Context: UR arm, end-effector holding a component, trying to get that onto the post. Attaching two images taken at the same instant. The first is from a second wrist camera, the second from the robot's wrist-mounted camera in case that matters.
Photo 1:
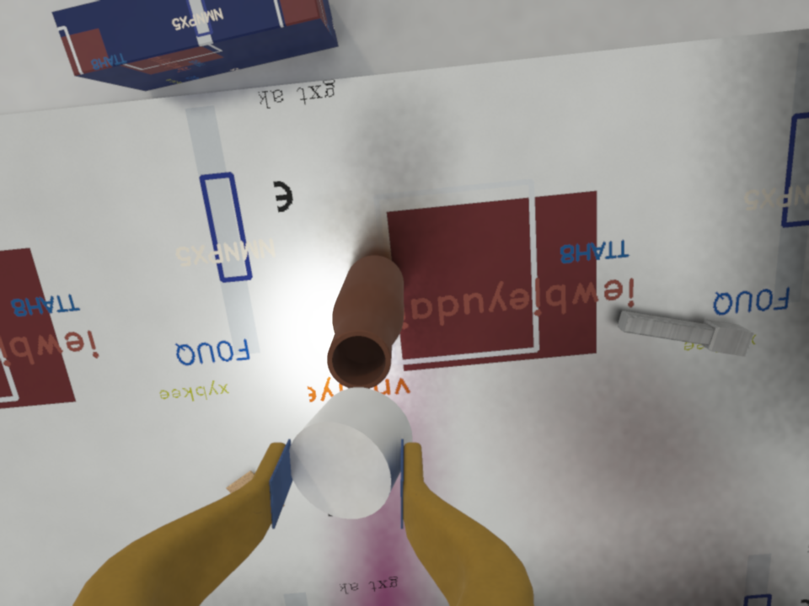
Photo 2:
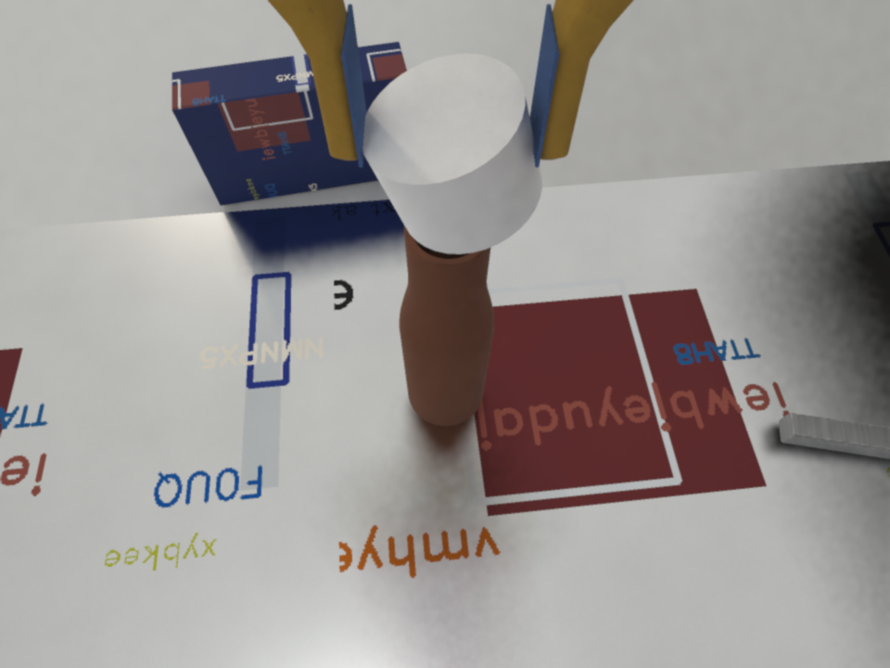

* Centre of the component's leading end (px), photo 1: (365, 431)
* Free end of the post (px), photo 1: (358, 361)
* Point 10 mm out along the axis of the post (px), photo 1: (356, 374)
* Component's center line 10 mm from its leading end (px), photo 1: (352, 451)
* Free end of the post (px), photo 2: (448, 228)
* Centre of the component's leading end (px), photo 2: (469, 193)
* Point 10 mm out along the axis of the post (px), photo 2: (448, 199)
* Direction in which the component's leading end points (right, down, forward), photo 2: [0.28, 0.43, 0.86]
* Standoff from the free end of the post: 24.2 mm
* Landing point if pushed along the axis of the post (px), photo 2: (465, 267)
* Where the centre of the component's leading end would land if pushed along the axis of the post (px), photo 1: (370, 392)

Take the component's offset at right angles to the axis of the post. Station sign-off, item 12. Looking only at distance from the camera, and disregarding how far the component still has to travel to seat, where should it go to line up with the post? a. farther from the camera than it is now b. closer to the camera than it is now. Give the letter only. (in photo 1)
b

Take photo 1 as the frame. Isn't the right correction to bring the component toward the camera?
Yes

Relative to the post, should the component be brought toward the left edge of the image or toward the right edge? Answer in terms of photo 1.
It should be brought toward the left edge.

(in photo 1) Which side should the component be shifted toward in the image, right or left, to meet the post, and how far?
Left, 5.3 mm

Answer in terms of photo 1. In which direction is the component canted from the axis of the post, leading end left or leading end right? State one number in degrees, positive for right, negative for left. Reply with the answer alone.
16.1

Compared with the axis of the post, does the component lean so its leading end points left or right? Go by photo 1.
Right

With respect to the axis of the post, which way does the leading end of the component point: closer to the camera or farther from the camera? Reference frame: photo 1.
Closer

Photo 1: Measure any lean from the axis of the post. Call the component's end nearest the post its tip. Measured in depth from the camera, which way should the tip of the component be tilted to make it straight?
Away from the camera

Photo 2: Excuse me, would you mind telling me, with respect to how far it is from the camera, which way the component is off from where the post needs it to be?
Too near the camera

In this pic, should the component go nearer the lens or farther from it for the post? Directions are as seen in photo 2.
Farther
